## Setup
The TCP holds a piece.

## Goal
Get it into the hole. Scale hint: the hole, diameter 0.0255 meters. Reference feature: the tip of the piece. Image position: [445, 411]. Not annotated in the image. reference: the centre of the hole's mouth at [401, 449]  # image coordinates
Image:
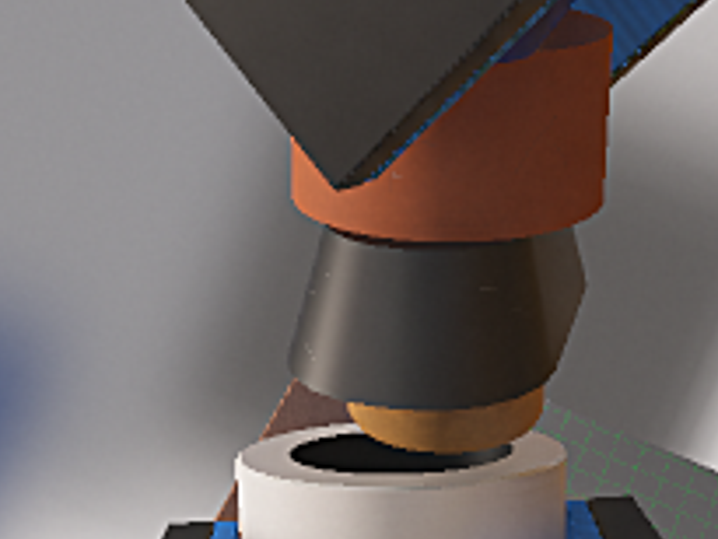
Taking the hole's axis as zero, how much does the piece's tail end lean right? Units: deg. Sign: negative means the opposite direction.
1
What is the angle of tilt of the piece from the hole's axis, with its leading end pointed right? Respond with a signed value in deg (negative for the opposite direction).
-1
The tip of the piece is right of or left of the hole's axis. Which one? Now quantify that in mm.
Right, 5.1 mm
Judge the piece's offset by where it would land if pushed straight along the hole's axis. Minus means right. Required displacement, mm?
5.1 mm
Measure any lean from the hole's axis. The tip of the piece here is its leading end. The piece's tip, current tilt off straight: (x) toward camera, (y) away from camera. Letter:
y
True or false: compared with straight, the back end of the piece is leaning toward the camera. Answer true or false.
true
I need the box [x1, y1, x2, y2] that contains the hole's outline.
[289, 428, 513, 474]
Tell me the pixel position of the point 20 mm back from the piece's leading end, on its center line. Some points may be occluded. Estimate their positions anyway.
[447, 240]
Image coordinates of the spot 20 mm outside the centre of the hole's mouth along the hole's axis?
[396, 269]
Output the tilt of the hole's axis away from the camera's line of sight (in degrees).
78 degrees
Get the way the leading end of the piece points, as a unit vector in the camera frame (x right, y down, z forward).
[0.00, 0.85, 0.53]
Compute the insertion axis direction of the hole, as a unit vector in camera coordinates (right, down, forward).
[0.02, 0.95, 0.30]
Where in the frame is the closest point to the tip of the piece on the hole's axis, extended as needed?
[400, 416]
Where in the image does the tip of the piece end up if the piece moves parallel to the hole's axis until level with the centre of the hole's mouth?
[446, 444]
